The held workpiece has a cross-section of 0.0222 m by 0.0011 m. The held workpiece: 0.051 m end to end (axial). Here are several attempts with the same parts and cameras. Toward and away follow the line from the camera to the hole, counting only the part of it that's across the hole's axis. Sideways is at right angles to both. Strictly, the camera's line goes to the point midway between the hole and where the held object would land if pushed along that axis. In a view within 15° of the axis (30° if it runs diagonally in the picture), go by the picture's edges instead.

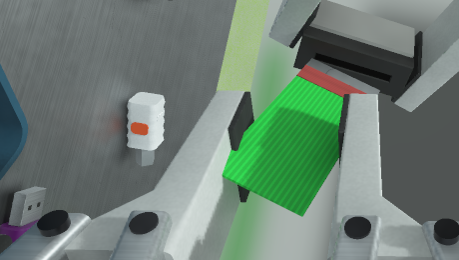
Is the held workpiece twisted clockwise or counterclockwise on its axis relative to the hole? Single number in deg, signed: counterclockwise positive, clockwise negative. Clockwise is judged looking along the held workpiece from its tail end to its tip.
1
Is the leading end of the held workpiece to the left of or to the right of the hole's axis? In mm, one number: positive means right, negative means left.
-1.8
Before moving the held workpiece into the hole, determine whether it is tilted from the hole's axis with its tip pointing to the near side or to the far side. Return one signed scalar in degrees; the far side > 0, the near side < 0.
3
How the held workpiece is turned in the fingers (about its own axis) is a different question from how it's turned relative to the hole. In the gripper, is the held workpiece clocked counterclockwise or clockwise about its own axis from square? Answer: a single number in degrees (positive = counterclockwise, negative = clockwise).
-17
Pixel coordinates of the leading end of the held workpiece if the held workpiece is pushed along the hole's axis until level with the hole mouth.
(347, 66)

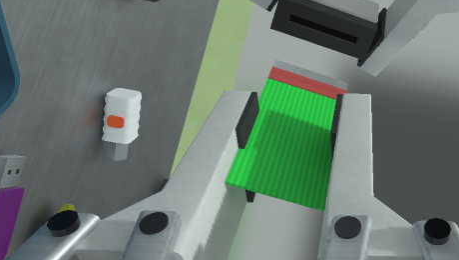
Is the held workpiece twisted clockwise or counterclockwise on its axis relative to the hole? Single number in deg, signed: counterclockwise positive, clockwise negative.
0
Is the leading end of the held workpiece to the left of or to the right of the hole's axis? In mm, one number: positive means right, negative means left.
0.0
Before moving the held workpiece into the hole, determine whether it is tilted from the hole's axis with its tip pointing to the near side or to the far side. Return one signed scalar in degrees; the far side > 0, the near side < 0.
0
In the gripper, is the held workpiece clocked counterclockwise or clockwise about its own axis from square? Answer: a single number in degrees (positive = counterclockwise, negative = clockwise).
-20
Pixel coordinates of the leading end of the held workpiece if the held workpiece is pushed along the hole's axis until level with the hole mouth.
(323, 30)

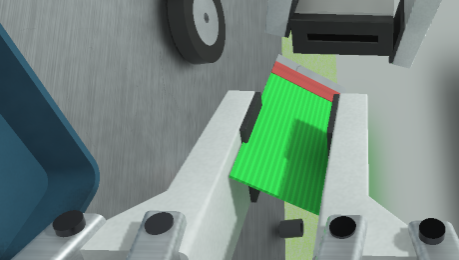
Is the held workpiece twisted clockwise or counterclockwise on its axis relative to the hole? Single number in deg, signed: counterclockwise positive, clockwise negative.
-30
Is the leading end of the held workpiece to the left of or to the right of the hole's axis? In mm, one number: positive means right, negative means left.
-6.7
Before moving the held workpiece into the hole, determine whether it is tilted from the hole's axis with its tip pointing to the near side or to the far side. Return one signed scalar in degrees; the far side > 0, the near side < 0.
0
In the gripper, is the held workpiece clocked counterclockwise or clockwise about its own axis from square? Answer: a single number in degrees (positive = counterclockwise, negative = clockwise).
-30
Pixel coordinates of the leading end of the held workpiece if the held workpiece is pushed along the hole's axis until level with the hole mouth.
(322, 34)

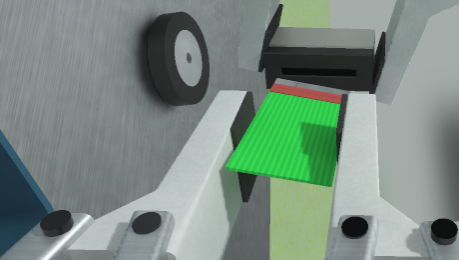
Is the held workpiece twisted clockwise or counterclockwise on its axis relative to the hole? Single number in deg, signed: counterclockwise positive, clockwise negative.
-10
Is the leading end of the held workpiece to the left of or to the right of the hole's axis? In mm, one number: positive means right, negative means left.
-0.1
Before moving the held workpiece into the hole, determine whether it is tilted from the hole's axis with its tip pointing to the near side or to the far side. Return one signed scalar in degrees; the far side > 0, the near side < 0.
6
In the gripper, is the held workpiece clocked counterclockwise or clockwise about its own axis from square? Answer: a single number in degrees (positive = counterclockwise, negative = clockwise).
-10
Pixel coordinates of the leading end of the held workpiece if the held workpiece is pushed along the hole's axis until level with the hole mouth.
(318, 71)

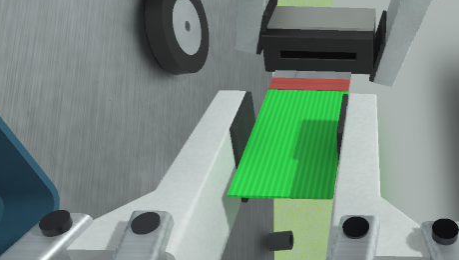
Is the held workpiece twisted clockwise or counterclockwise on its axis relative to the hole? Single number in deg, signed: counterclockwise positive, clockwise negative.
0
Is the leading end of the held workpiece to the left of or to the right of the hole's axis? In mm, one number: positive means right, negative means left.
0.0
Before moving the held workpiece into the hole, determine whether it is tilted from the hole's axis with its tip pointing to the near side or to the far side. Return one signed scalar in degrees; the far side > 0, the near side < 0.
0
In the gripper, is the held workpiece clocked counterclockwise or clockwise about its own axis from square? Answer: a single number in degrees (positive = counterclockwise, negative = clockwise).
0
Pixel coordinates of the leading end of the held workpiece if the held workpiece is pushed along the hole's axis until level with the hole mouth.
(318, 55)

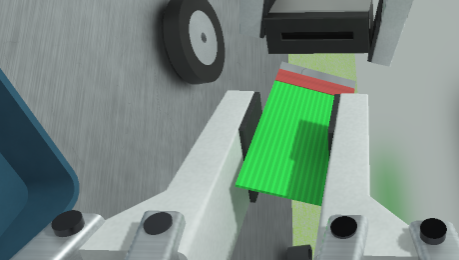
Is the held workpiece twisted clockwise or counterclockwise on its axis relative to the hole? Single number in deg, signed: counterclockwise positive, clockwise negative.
-19
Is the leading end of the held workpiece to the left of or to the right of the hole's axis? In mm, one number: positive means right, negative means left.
4.4
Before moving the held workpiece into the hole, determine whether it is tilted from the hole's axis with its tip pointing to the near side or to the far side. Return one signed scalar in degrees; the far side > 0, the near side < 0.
-3
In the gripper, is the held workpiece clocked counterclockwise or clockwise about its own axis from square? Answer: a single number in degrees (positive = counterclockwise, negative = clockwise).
-16
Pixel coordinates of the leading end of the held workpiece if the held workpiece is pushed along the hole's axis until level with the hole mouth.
(328, 43)
